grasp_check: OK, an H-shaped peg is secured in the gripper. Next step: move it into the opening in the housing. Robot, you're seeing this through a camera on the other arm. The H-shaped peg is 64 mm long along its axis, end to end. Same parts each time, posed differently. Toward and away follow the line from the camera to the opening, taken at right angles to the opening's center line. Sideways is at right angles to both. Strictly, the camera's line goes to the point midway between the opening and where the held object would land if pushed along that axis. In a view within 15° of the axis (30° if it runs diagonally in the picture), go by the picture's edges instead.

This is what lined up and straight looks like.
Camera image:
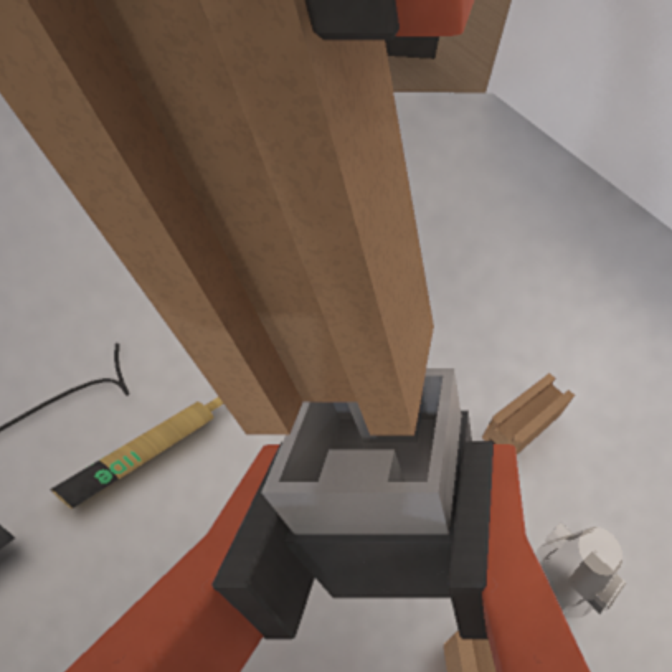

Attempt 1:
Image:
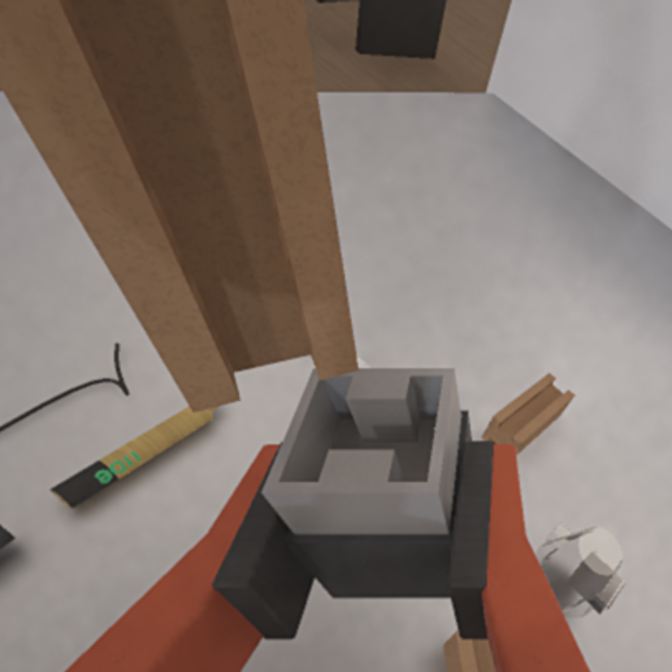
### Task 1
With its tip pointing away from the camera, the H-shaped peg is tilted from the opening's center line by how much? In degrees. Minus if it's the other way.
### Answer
5
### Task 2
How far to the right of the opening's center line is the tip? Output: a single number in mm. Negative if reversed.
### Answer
-9.6
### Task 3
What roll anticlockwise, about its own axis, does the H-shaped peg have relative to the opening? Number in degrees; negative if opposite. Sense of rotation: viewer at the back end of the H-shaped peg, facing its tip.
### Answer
29
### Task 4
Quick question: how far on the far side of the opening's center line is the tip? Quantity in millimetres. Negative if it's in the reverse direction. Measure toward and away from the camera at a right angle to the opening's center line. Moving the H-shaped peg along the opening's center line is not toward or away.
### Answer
14.7
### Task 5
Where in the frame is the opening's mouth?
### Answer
[368, 423]
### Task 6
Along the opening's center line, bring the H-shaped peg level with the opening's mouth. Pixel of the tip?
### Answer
[293, 392]
